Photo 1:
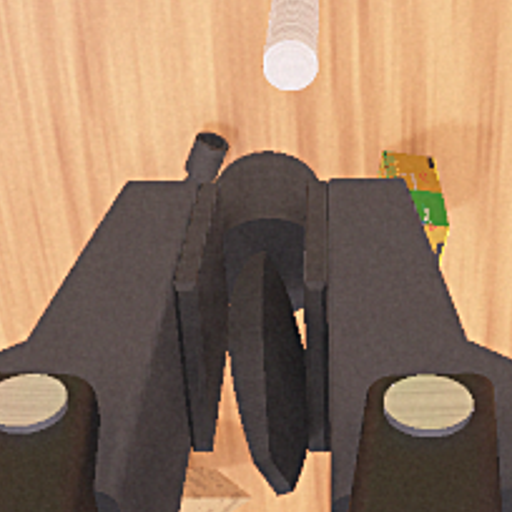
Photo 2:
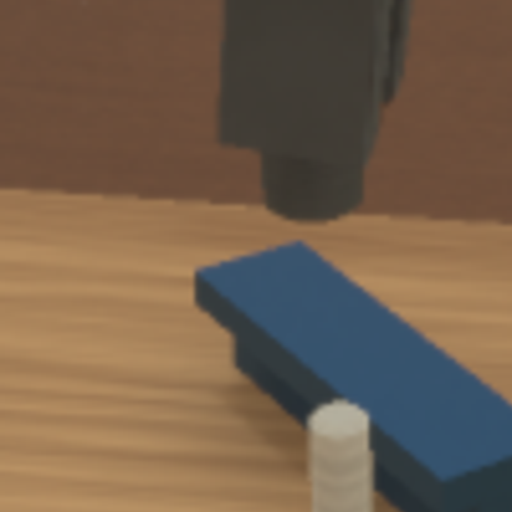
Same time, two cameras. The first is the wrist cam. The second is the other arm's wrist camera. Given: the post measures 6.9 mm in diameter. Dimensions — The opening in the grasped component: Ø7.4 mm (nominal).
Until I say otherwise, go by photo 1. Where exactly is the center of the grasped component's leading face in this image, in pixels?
(267, 197)

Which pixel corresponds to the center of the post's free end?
(290, 69)

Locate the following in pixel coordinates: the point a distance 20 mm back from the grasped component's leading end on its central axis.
(270, 327)

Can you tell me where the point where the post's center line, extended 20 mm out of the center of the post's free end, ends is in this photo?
(284, 145)

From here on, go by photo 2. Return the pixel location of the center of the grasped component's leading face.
(314, 199)

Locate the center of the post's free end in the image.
(339, 413)

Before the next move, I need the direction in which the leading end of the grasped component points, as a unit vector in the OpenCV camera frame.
[-0.01, 0.82, 0.57]

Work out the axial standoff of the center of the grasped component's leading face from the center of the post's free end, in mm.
26

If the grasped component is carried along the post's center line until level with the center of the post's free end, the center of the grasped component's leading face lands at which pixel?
(319, 404)

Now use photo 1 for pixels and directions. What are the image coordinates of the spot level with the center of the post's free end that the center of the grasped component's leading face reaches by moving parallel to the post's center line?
(278, 88)

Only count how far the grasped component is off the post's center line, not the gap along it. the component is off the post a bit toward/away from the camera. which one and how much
away, 3 mm

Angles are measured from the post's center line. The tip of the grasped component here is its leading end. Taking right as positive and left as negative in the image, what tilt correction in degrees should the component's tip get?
3°
